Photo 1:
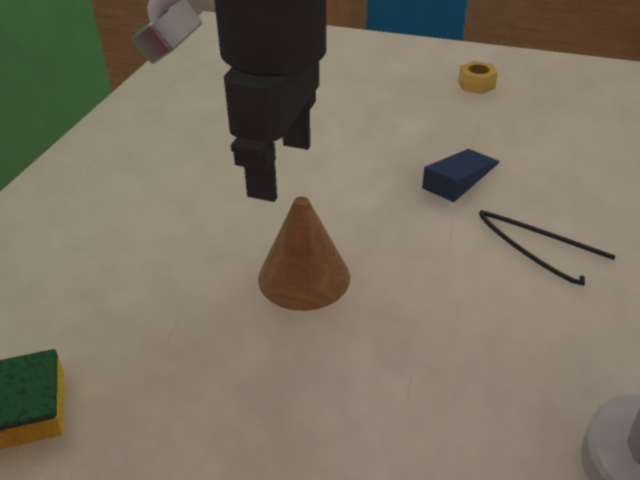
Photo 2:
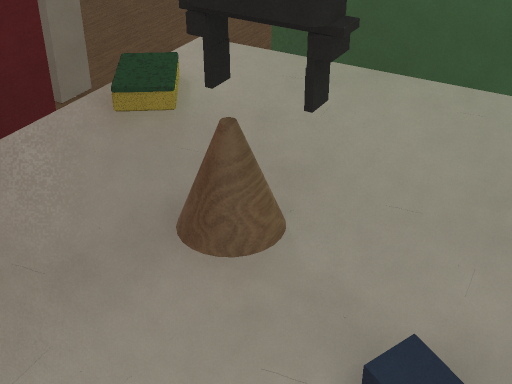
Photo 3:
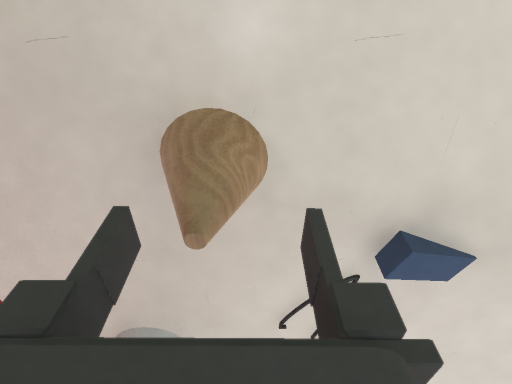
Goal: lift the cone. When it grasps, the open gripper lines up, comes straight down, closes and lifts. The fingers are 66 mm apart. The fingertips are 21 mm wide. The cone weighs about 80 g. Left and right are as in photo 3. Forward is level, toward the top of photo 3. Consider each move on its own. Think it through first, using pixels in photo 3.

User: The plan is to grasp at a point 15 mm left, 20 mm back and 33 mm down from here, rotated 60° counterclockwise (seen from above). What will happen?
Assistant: Open fingertips: (177, 249) and (230, 166)
Their height above the table: 58 mm
Way in: clear.
The fingers overlap it by 20 mm from their tips.
Width at the pads: 26 mm
Once gripped, the pads press on it about 20° from head-on.
Weight: about 80 g
Center of mass: (210, 178), 1 mm horizontally from the middle of where it's gripped
The pads can hold that.
Answer: It's held firmly, and lifts cleanly.

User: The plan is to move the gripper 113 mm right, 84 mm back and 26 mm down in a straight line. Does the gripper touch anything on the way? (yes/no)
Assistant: Path of the gripper's tip: (219, 227) to (408, 295)
Height above the table: 91 mm to 65 mm
Nothing is in the way.
Answer: no

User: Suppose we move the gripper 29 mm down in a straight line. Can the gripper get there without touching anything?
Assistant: Path of the gripper's tip: (219, 227) to (225, 185)
Height above the table: 91 mm to 62 mm
Nothing is in the way.
Answer: Yes.

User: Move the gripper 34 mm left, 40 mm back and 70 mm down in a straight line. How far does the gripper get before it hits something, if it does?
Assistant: Path of the gripper's tip: (219, 227) to (184, 200)
Height above the table: 91 mm to 21 mm
After 67 mm, a finger hits the cone at (243, 191).
Answer: About 67 mm

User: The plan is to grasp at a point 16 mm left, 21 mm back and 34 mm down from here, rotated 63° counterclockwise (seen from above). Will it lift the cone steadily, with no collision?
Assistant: Open fingertips: (178, 250) and (224, 166)
Their height above the table: 57 mm
Way in: clear.
The fingers overlap it by 21 mm from their tips.
Width at the pads: 27 mm
Once gripped, the pads press on it about 20° from head-on.
Weight: about 80 g
Center of mass: (210, 178), 1 mm horizontally from the middle of where it's gripped
The pads can hold that.
Answer: Yes
